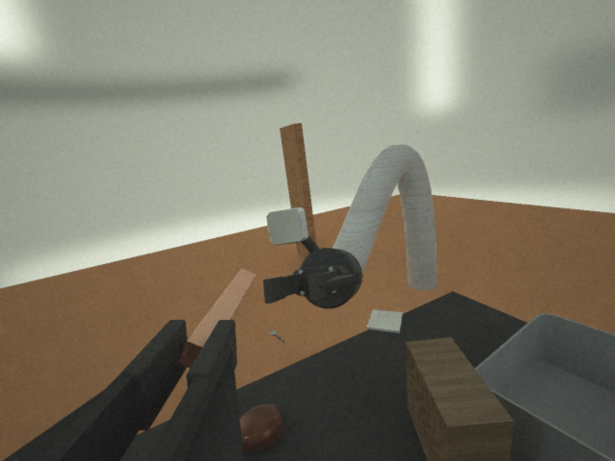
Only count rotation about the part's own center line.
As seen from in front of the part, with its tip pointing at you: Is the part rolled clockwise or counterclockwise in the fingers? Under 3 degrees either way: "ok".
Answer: counterclockwise
